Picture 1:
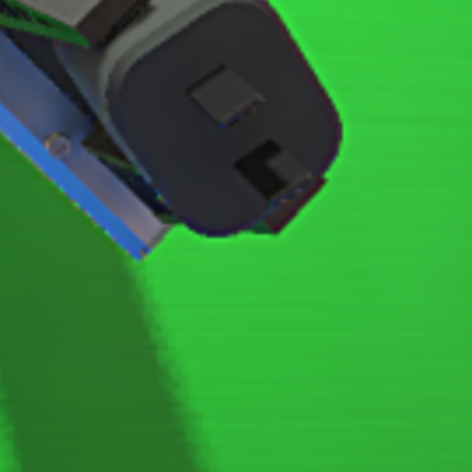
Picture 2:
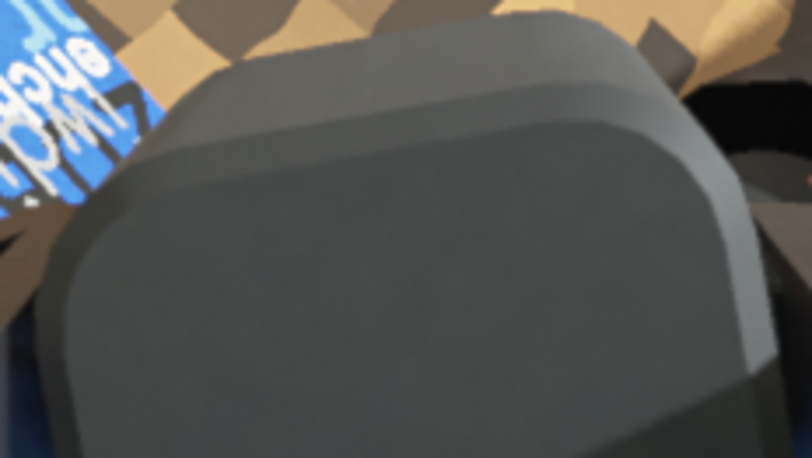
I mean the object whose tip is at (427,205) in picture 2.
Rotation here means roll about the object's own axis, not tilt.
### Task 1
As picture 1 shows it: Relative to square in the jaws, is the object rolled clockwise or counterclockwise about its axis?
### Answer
Clockwise
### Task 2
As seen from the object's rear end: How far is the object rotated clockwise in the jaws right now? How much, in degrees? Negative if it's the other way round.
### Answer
-10
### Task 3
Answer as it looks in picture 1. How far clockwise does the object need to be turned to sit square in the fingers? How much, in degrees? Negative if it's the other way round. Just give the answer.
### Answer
-10
